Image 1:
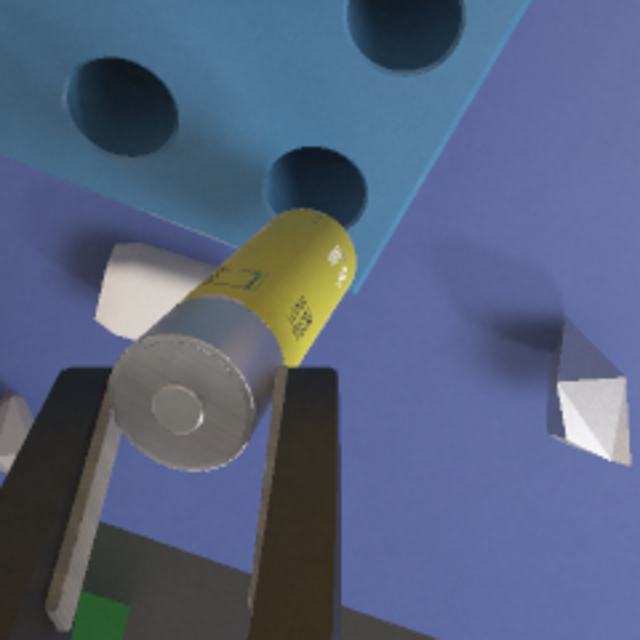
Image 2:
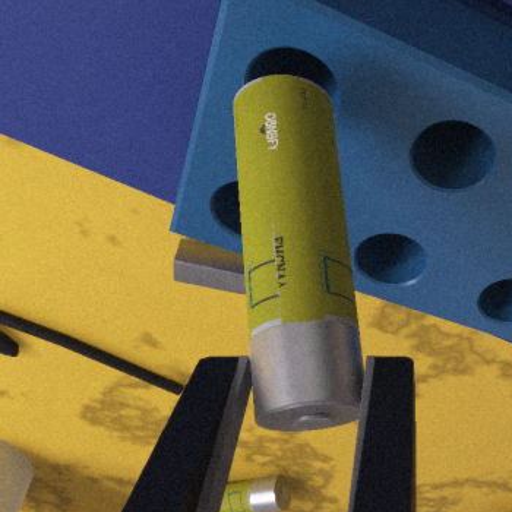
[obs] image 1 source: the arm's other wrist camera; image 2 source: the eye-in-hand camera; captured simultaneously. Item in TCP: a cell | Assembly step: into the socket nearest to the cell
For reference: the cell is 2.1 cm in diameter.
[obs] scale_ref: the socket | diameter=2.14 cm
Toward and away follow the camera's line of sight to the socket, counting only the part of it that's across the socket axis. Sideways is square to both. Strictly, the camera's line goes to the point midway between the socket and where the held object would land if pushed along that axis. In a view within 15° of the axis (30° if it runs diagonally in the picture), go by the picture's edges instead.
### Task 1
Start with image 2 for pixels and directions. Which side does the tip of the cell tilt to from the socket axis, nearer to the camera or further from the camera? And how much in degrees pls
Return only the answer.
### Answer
Nearer, 14 degrees

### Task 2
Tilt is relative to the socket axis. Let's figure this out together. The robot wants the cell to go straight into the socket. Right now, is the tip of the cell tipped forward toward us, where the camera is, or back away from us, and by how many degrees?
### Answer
Forward toward us, 14 degrees.

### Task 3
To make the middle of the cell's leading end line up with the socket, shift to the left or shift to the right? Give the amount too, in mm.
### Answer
Right, 1.4 mm

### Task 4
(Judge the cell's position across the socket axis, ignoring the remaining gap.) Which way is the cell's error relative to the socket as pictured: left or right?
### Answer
Left

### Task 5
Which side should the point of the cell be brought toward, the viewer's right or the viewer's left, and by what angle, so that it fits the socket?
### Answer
The viewer's right, 15°

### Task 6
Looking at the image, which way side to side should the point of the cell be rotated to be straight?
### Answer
Right

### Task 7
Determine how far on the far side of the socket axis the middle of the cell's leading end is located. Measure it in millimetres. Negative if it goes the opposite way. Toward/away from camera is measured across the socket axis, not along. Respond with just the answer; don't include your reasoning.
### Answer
-6.0

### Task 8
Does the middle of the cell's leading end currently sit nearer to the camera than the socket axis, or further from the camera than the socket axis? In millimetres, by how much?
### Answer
Nearer, 6.0 mm
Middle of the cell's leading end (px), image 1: (306, 258)
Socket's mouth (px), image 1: (314, 193)
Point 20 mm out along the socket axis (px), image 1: (307, 247)
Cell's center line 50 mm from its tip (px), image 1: (227, 350)
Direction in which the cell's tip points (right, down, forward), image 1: [0.15, -0.40, 0.90]
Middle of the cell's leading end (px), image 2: (283, 107)
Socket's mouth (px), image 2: (294, 92)
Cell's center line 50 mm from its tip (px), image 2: (303, 319)
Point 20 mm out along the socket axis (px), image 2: (281, 144)
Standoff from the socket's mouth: 15.2 mm
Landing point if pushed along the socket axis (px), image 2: (293, 68)
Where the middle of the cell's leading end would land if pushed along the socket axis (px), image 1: (311, 217)
